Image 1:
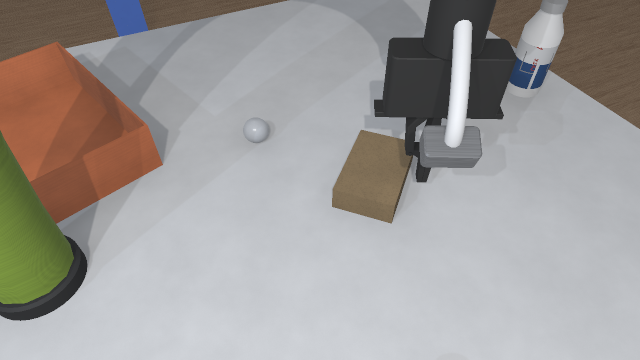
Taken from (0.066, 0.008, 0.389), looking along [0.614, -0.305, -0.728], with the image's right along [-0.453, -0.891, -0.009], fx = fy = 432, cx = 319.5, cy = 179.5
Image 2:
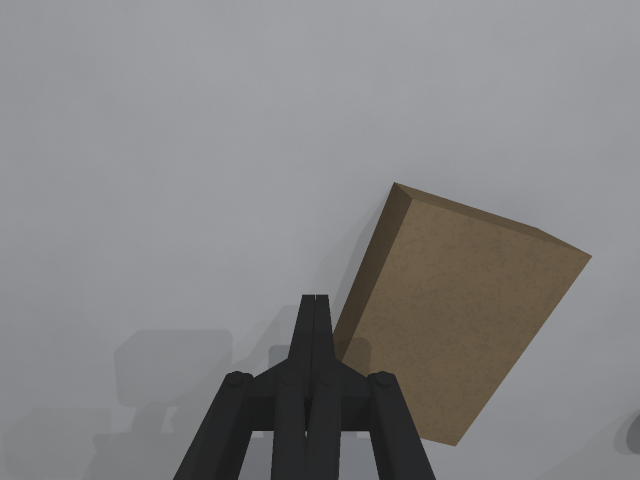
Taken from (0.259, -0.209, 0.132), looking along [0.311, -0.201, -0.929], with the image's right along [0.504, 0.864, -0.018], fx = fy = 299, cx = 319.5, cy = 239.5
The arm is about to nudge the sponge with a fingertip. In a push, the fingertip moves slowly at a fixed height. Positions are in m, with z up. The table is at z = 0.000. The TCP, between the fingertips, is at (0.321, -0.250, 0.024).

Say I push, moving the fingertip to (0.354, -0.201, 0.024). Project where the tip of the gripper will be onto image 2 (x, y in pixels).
(452, 316)

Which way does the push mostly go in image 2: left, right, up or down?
right

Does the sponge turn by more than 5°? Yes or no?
Yes
